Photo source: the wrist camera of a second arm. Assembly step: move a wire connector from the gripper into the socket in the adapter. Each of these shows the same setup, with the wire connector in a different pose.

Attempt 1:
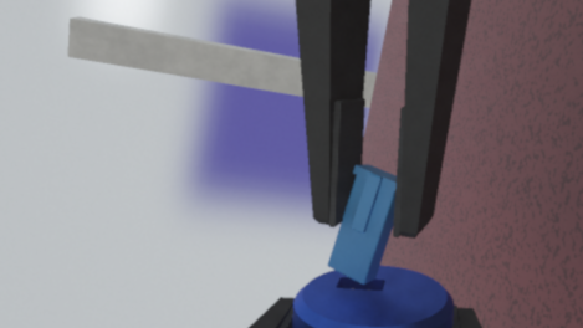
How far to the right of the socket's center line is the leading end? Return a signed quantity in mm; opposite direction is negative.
-2.6

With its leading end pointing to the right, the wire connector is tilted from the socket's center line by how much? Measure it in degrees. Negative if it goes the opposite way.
-14.4

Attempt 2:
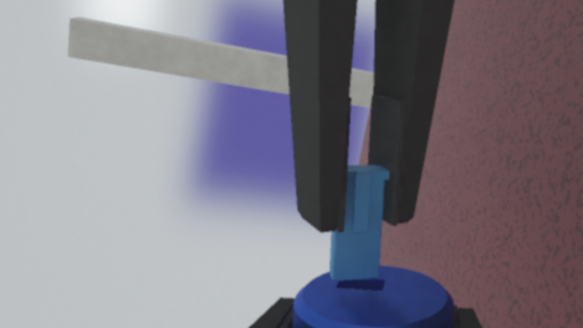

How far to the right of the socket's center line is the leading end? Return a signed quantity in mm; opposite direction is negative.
-1.9

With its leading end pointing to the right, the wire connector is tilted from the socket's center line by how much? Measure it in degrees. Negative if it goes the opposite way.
0.1

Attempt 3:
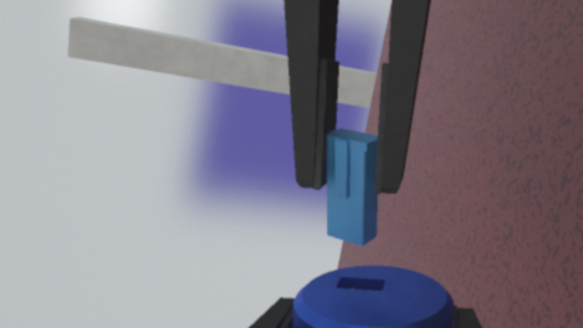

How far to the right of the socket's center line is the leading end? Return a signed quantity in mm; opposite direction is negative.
-3.0

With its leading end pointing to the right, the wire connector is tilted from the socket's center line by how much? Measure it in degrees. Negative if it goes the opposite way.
2.0

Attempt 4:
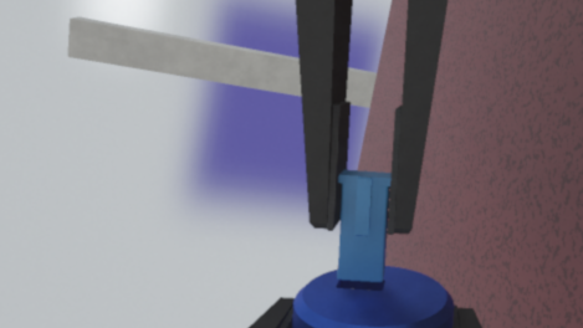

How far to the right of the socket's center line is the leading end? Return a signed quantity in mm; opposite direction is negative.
0.0

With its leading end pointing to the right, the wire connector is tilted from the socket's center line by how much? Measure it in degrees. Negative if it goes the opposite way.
0.0

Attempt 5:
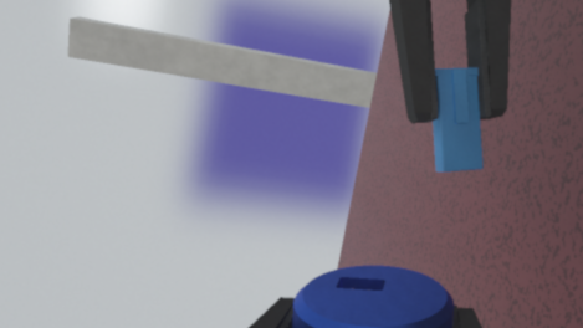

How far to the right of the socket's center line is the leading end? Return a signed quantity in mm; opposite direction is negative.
23.6

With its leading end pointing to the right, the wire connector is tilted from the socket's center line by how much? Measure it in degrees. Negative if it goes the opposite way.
7.3

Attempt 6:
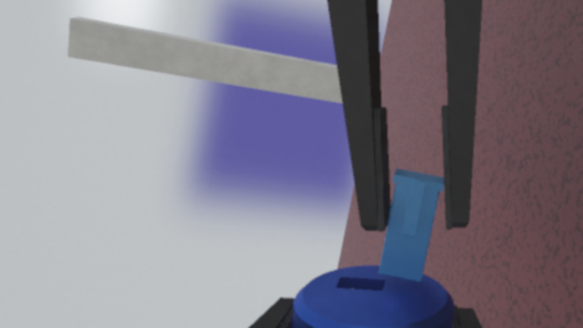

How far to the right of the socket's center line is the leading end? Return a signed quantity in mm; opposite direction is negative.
10.2

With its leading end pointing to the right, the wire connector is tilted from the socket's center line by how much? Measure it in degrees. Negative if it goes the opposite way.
-6.8

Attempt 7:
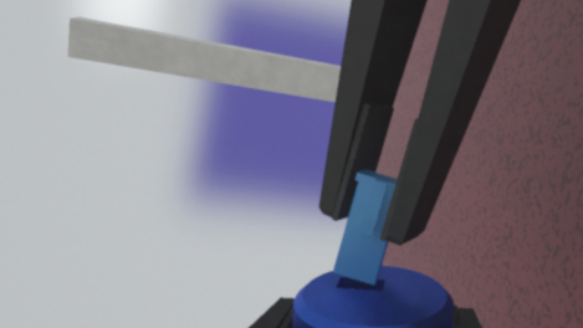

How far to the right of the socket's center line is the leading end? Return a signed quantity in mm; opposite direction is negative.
-1.5

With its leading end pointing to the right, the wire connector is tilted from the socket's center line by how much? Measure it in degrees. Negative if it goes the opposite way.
-12.5

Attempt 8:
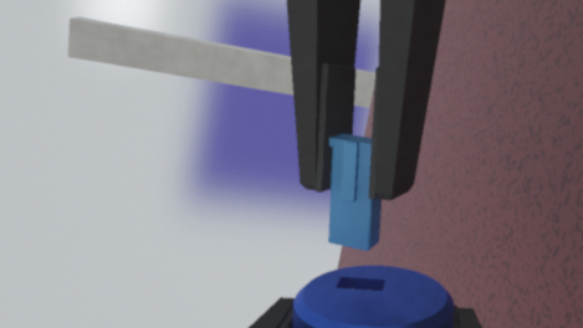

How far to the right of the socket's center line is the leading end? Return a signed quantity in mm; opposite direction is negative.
-2.4

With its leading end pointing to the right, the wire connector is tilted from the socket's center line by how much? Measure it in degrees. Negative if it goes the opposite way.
-0.1
